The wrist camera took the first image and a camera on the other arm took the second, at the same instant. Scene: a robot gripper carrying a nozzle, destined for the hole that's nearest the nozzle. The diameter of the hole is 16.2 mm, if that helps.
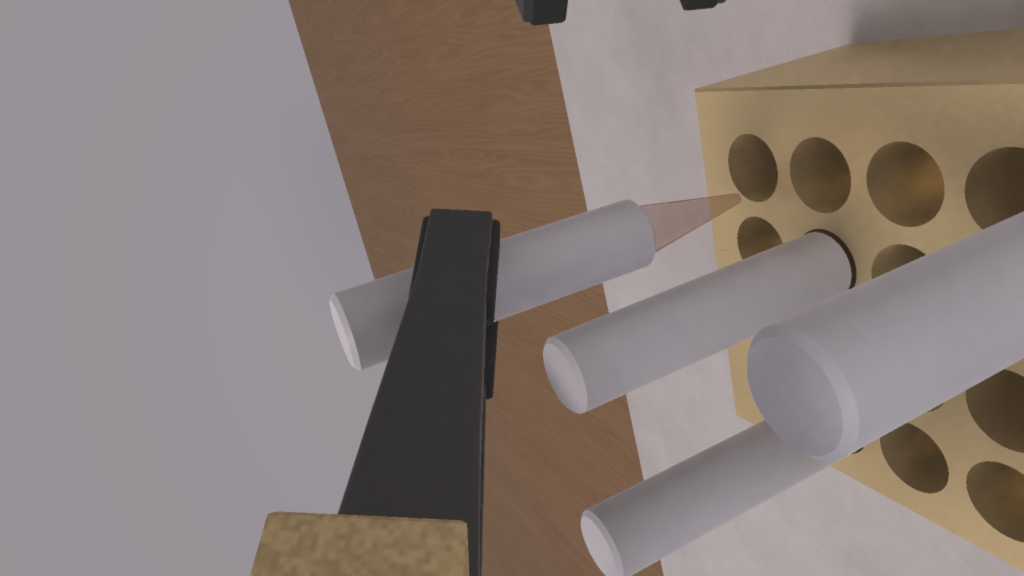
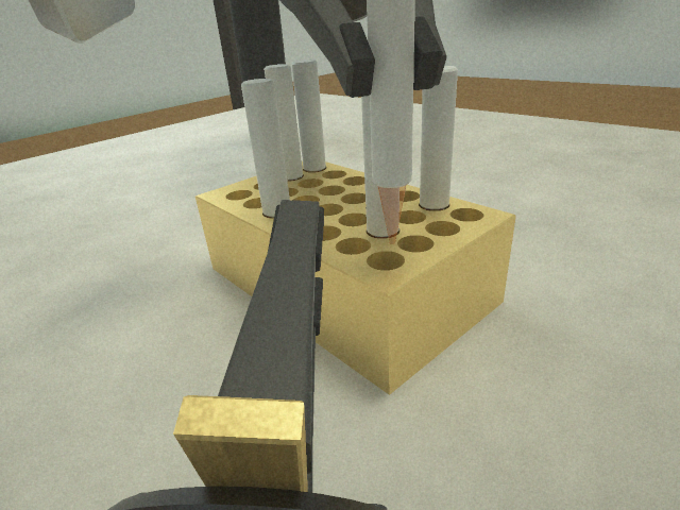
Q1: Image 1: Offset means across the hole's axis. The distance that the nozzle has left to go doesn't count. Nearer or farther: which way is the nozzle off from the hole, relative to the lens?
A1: Farther
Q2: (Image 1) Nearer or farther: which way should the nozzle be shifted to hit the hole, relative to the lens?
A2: Nearer
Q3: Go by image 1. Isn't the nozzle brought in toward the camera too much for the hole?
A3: No
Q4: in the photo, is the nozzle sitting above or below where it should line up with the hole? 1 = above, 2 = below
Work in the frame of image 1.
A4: 2
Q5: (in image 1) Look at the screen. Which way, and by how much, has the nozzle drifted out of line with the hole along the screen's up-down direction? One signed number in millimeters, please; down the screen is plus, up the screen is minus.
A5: +5.4 mm
